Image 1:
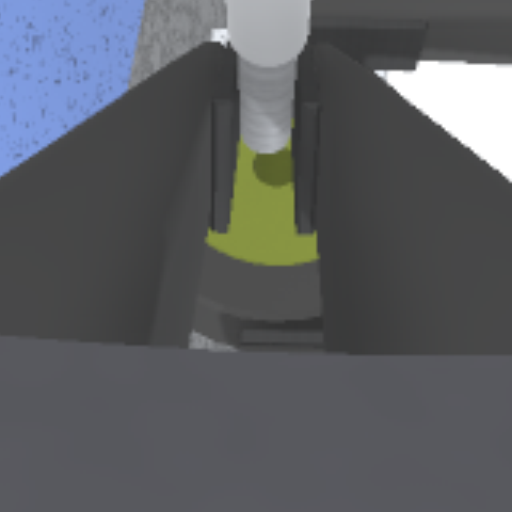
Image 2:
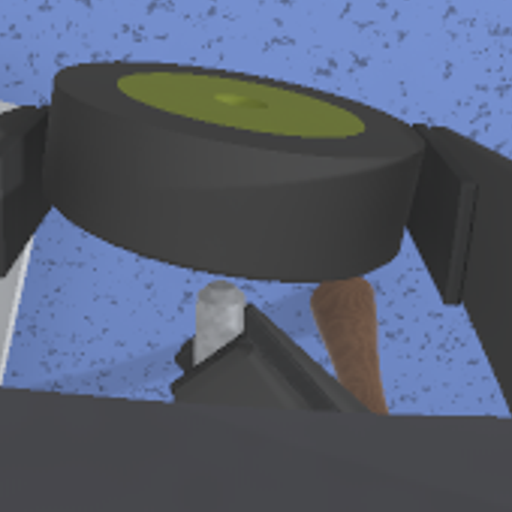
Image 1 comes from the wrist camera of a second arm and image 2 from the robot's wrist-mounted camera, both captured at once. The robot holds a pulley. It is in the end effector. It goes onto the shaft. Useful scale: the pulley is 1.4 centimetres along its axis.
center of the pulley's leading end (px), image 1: (276, 165)
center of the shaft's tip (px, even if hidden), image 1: (265, 135)
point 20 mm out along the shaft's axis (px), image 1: (263, 188)
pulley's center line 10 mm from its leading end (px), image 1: (273, 197)
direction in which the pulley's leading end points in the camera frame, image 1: [-0.09, -0.56, -0.83]
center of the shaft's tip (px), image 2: (221, 285)
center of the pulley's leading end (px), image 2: (222, 208)
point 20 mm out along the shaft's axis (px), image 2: (228, 144)
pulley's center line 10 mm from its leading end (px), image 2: (235, 135)
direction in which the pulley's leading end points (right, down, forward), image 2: [-0.13, 0.94, 0.30]
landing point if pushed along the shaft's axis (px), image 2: (218, 290)
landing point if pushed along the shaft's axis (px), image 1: (278, 132)
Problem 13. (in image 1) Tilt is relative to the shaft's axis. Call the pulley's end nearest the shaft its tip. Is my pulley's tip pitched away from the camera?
Yes.
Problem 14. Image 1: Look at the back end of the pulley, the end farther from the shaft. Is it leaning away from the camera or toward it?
Toward it
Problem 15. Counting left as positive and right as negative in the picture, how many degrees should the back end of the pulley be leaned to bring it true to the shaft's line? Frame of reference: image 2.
8°
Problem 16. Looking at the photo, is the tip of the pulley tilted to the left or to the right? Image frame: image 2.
To the left.
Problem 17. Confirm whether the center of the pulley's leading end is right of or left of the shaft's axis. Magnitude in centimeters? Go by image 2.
left, 0.04 cm
